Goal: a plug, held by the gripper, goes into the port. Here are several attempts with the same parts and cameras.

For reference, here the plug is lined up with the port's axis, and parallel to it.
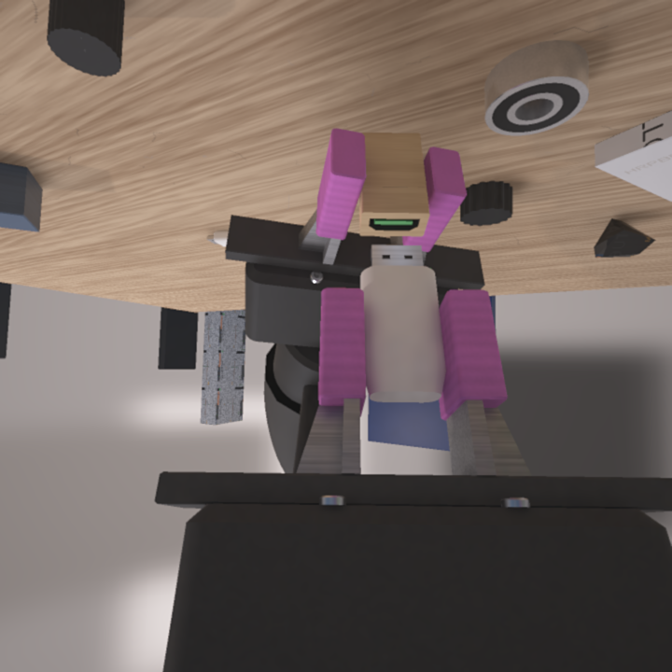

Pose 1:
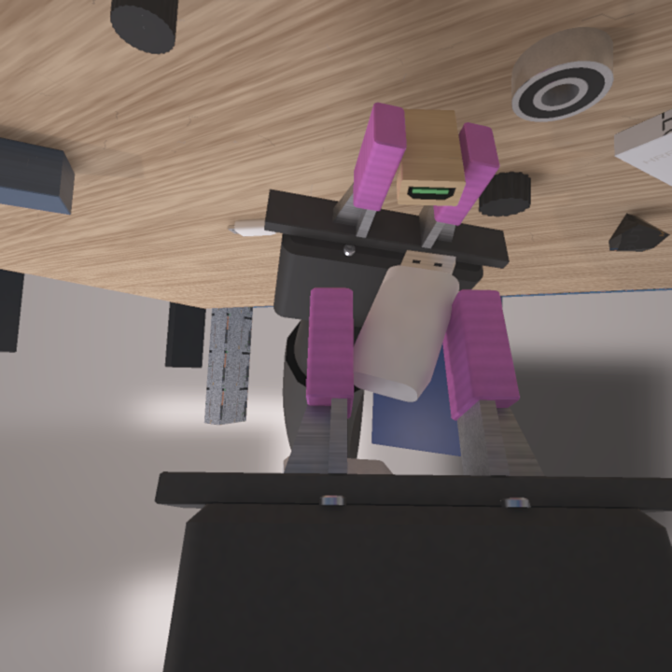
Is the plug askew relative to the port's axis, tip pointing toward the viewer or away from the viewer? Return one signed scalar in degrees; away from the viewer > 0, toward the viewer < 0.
11
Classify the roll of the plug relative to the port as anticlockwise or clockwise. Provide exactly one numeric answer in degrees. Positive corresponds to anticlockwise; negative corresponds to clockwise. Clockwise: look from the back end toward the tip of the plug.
13
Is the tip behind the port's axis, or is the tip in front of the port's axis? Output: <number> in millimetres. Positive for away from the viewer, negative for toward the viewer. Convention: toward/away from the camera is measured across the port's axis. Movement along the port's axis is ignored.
0.5
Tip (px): (431, 258)
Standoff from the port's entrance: 24.8 mm

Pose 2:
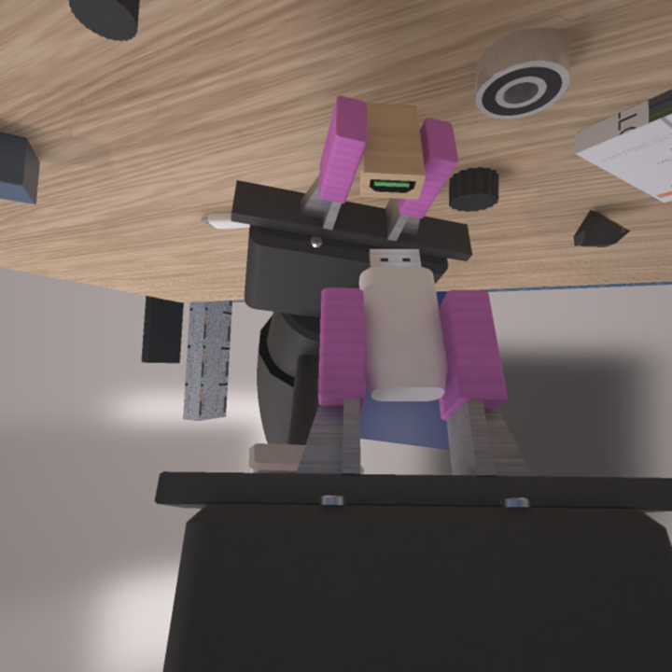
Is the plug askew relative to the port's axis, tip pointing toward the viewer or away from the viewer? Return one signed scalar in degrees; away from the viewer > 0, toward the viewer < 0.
5
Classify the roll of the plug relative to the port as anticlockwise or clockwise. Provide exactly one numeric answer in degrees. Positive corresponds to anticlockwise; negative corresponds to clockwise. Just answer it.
2
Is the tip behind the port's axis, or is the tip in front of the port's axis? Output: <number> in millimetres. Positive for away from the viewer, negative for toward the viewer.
-1.3
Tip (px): (393, 253)
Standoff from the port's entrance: 27.8 mm

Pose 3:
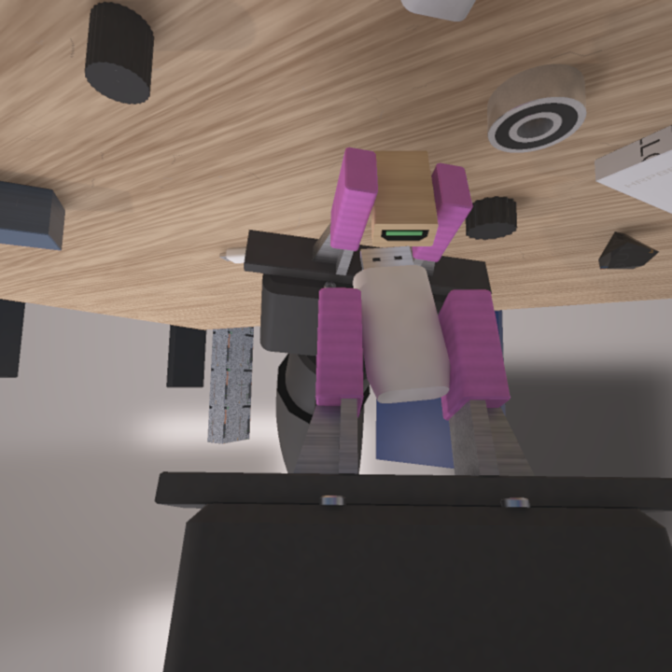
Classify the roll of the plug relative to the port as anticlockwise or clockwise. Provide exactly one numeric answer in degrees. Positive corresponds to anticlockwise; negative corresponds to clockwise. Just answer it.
-1
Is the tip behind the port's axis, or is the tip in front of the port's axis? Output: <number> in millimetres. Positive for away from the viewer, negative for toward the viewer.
-6.9
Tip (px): (384, 252)
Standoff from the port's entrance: 11.7 mm

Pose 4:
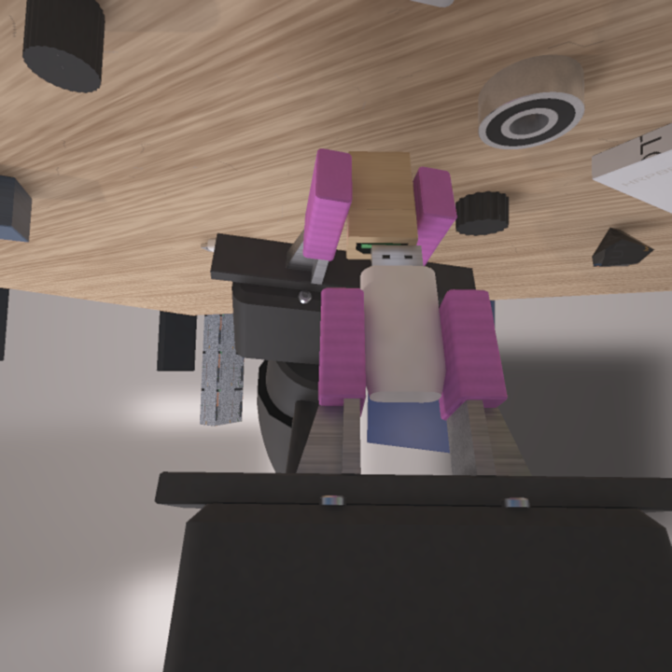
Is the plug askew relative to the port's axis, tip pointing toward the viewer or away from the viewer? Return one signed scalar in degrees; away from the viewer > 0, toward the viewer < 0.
0
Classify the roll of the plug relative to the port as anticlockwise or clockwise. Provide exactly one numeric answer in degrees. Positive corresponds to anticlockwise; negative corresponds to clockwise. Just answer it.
0
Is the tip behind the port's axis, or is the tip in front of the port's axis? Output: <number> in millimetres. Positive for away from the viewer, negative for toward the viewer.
0.8
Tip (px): (395, 249)
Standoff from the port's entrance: 0.1 mm

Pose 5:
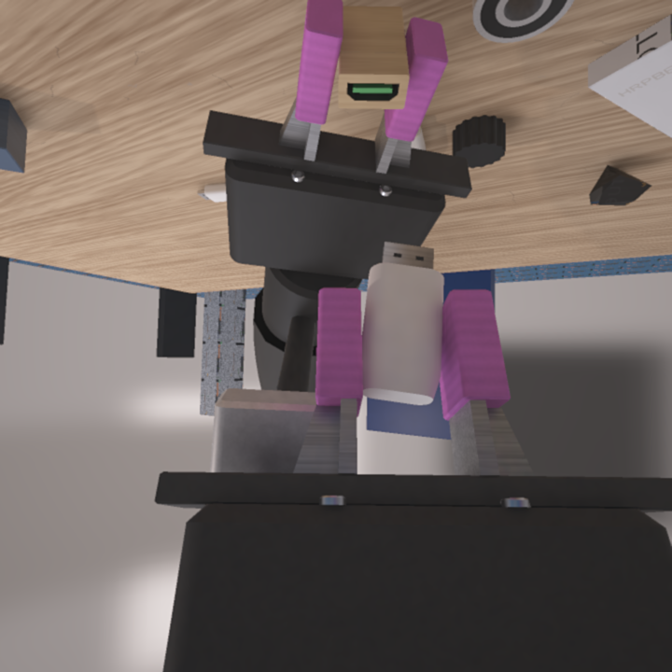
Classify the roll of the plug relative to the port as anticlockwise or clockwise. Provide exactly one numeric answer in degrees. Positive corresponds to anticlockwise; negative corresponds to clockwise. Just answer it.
-3
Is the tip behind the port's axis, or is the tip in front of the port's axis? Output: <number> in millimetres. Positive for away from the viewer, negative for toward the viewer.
20.7
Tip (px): (407, 249)
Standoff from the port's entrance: 40.6 mm

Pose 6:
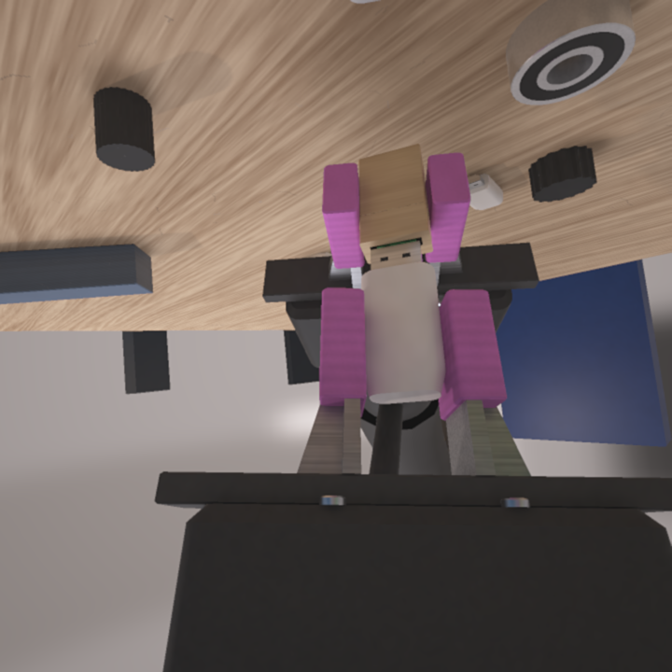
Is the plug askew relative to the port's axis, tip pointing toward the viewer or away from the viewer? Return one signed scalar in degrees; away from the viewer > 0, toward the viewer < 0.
0
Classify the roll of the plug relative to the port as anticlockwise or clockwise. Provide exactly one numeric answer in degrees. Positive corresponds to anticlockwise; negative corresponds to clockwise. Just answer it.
0
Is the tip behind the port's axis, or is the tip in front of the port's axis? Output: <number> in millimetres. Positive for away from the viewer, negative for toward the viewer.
0.1
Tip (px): (396, 249)
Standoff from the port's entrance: 0.5 mm

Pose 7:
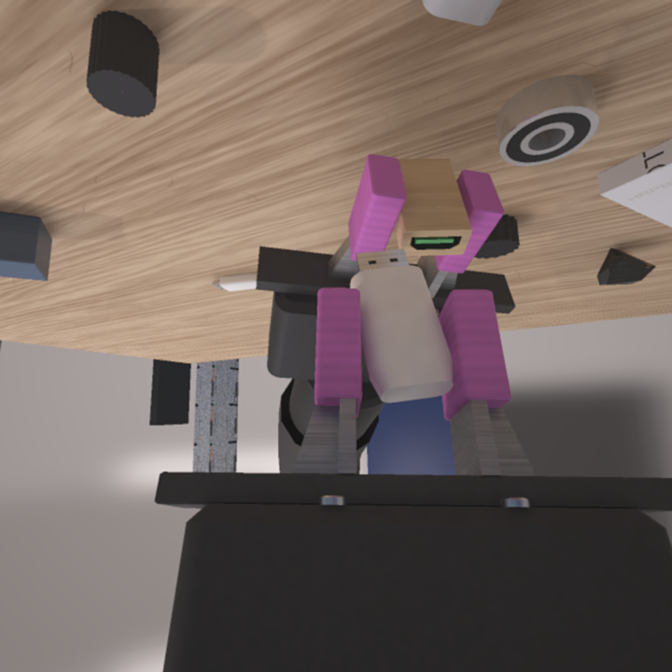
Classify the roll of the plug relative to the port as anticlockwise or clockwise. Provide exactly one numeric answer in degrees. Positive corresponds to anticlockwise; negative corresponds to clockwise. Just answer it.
0
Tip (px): (379, 255)
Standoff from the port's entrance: 3.5 mm
